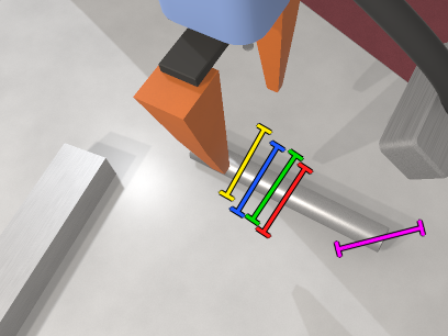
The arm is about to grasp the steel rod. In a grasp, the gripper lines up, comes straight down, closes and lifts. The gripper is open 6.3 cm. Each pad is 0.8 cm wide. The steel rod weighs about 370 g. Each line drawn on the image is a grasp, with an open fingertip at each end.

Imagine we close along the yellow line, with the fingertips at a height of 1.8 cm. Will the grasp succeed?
No
